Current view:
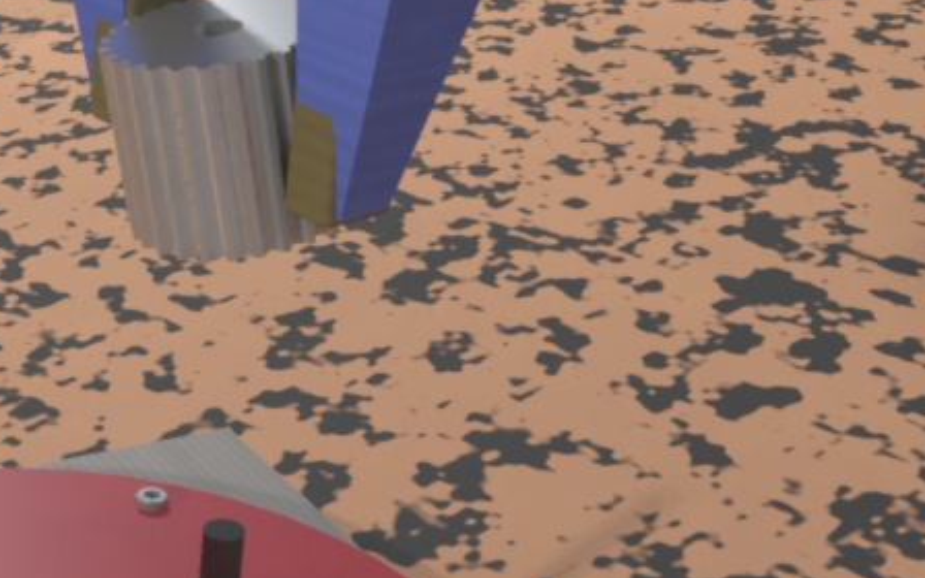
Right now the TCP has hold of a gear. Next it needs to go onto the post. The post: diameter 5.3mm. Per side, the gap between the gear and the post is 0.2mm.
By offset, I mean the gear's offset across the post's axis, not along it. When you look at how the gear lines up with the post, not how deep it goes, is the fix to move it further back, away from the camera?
Yes
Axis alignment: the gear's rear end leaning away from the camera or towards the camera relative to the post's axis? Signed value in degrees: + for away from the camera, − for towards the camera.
-2
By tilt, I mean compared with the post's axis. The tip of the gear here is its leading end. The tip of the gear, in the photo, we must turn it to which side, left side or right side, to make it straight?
left
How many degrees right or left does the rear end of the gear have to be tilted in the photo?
13° right.
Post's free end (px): (224, 529)
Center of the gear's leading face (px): (246, 211)
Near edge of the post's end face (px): (223, 540)
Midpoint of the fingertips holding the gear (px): (232, 161)
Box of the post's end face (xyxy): [203, 518, 245, 540]
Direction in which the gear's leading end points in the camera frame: [0.15, 0.89, 0.43]
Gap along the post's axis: 42.7 mm
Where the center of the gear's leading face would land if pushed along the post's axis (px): (218, 534)
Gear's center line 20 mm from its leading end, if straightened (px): (261, 42)
